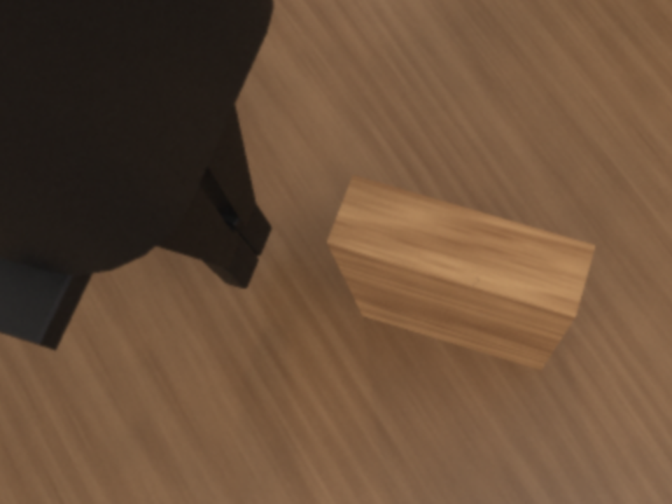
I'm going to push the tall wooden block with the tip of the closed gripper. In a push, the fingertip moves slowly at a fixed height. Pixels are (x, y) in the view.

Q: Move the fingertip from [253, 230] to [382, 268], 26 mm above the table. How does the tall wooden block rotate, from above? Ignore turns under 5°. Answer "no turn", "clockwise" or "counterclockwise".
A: no turn

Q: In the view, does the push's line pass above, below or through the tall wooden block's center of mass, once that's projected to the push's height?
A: Through it

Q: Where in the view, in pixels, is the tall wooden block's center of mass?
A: [460, 286]

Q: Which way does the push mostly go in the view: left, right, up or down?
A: right
